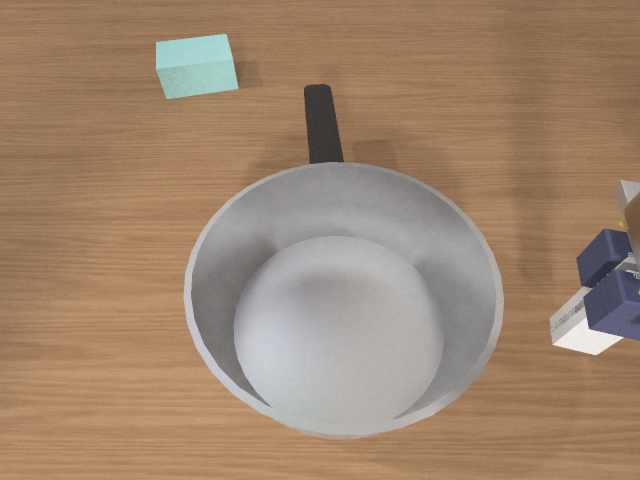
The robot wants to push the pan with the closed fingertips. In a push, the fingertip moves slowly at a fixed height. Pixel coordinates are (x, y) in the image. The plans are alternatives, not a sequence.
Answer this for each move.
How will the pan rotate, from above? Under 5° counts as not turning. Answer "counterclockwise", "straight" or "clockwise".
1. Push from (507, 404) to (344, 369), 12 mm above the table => clockwise
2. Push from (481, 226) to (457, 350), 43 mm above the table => clockwise
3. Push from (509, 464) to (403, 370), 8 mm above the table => straight
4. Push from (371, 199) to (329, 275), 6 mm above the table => counterclockwise
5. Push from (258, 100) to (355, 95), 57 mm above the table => clockwise
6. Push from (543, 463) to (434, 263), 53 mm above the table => counterclockwise
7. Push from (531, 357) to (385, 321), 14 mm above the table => straight
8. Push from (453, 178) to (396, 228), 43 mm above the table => straight
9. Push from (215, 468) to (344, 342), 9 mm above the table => counterclockwise
